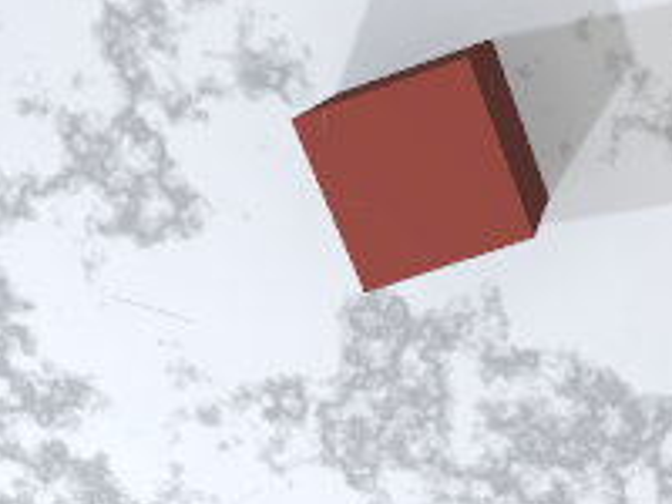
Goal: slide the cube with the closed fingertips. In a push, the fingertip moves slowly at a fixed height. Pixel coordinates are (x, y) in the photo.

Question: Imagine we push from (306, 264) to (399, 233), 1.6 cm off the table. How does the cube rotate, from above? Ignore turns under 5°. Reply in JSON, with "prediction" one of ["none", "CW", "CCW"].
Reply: {"prediction": "CCW"}
